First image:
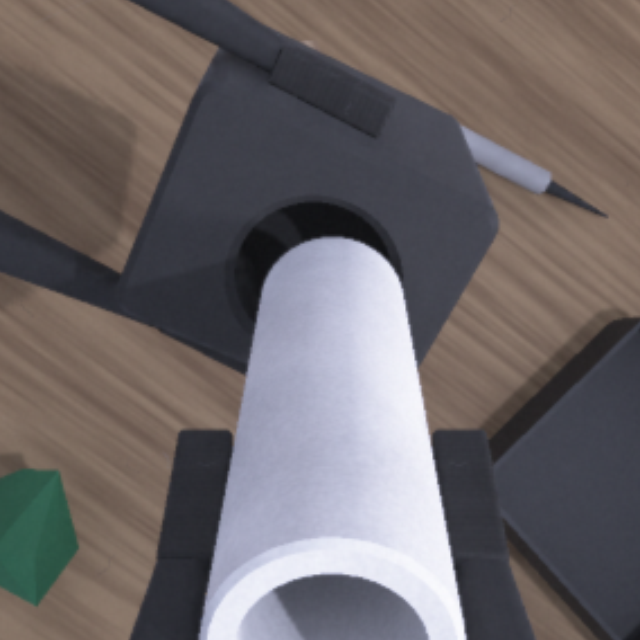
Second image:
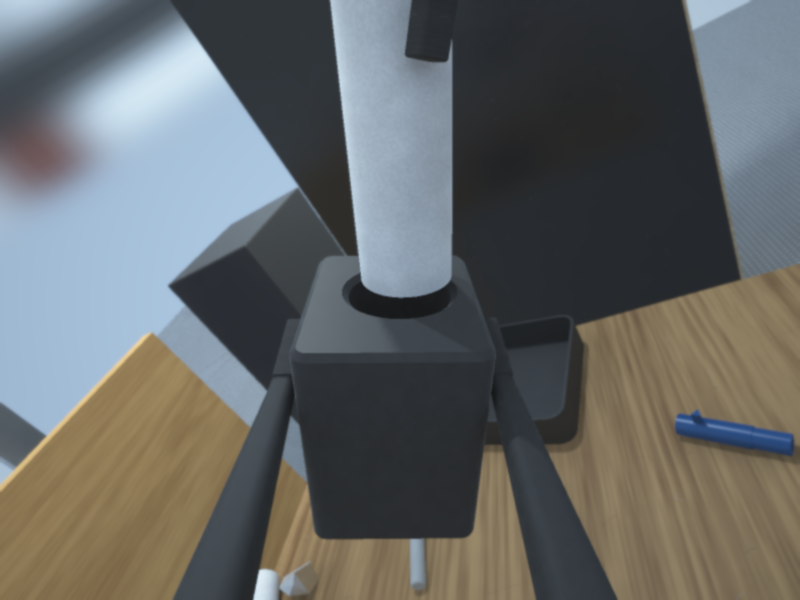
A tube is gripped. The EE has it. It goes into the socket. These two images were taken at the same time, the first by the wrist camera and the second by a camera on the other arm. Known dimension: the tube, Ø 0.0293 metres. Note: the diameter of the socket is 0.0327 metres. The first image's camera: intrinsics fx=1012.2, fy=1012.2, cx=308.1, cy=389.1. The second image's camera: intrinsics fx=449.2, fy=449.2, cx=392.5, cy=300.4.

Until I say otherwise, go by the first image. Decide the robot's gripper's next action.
Swing the tube's back end 4° to the far side, pivoting on its leading end. Move the tube 4 mm left and 4 mm to the near side. Then push it straight in.
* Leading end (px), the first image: (332, 306)
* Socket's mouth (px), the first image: (313, 281)
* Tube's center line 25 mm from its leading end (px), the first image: (332, 355)
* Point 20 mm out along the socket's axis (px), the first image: (311, 323)
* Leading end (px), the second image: (406, 274)
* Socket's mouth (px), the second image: (399, 289)
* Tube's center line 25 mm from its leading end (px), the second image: (402, 200)
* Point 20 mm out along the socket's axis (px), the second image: (399, 229)
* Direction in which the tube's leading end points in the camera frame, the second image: [0.06, 0.86, 0.50]
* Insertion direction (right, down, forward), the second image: [0.01, 0.88, 0.48]
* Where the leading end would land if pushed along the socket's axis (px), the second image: (406, 281)
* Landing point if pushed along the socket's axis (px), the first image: (332, 301)

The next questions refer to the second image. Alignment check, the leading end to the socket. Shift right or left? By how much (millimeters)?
2 mm left
